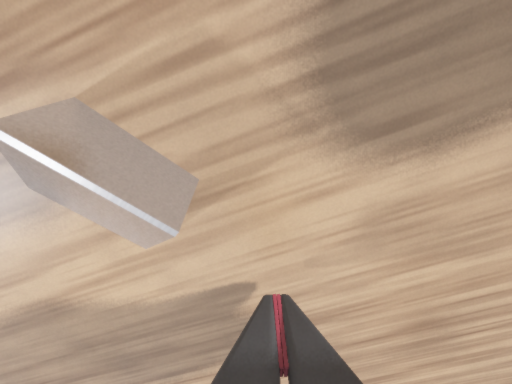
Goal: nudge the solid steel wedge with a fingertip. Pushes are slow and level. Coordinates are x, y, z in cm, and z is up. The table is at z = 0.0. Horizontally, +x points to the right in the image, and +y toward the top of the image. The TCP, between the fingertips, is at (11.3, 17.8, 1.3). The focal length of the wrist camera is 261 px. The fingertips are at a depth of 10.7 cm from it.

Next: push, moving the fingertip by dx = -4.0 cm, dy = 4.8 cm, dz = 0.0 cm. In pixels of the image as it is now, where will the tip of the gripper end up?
(155, 196)

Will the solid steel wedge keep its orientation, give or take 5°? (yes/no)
no

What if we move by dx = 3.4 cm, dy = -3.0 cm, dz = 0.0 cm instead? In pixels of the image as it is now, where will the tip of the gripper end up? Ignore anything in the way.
(346, 340)

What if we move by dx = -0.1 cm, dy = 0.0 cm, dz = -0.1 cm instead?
(272, 295)

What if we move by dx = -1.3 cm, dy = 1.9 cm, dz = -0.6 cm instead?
(242, 253)

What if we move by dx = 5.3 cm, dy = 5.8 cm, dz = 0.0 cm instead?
(456, 166)
